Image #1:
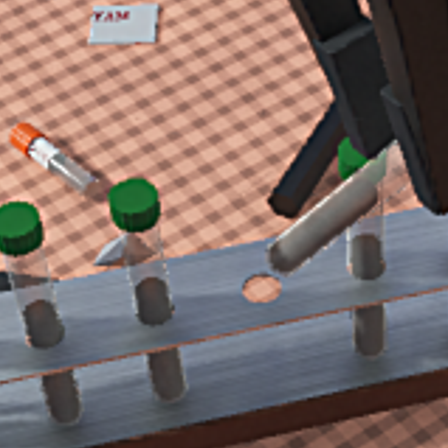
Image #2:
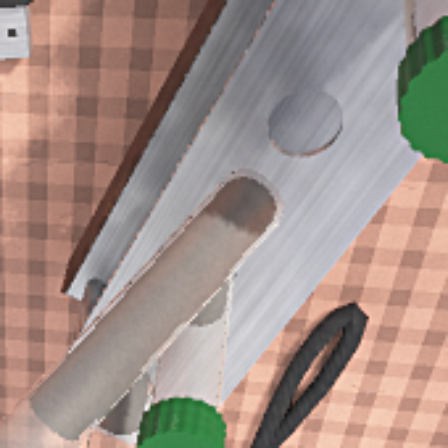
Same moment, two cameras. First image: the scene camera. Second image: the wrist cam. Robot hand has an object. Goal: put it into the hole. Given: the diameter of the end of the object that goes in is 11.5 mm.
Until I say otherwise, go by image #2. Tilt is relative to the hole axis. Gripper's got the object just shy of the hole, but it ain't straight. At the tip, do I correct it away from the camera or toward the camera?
Away

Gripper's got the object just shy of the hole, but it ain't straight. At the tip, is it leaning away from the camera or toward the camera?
Toward

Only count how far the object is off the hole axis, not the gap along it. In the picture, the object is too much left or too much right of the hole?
Too much left

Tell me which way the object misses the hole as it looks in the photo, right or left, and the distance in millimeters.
Left, 6.9 millimeters

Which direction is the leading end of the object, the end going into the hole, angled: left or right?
right

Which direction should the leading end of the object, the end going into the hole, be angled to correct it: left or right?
left

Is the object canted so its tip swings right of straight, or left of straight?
Right

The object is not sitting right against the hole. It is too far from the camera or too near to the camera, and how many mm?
Too far from the camera, by 2.9 mm.

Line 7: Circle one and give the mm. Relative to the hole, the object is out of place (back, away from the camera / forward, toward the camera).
Back, away from the camera, 2.9 mm
